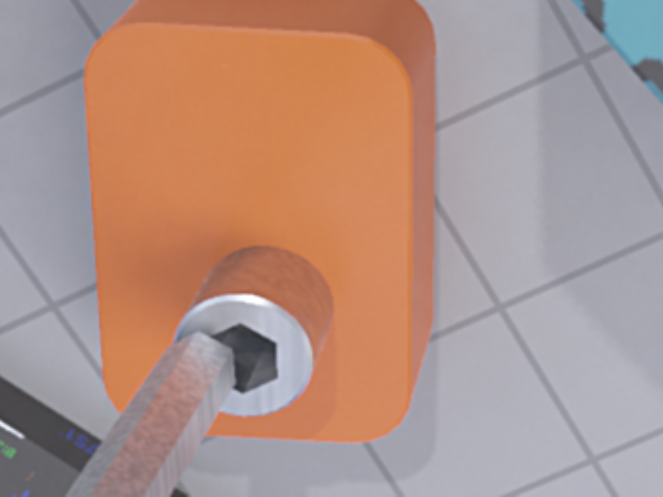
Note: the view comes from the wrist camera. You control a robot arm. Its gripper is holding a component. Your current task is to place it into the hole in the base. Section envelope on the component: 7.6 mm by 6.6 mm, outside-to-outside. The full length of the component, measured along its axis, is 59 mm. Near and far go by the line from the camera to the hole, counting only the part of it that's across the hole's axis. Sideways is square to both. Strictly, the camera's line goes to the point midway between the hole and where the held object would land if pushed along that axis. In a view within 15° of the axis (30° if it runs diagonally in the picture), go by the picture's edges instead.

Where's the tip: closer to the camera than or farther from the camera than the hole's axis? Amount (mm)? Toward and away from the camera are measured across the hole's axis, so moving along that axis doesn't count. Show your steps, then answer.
Tip at (202, 362), hole at (241, 358)
Gap along the axis ≈ 0.3 mm
Pushed straight in, it lands at (203, 361)
Its miss has a component of 17.3 px farther from the camera
Scale that way ≈ 8.59 px/mm
Offset = 17.3 / 8.59 = 2.0 mm
So: farther, 2.0 mm

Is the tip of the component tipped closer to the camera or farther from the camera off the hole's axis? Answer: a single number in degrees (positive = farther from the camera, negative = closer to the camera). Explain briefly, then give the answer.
Tip at (202, 362)
10 mm back along its center line: (166, 421)
If it were straight, that would be at (170, 423)
The difference has a component of 0.4 px closer to the camera
At about 9.01 px/mm, that's 0.4 / 9.01 = 0.0 mm
Its back end leans asin(0.0 / 10) = 0° that way
So: 0

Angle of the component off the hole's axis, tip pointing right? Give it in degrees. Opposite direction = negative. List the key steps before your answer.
Tip at (202, 362)
10 mm back along its center line: (166, 421)
If it were straight, that would be at (170, 423)
The difference has a component of 5.6 px left
At about 10.81 px/mm, that's 5.6 / 10.81 = 0.5 mm
Its back end leans asin(0.5 / 10) = 3° that way, so its tip points right
So: 3
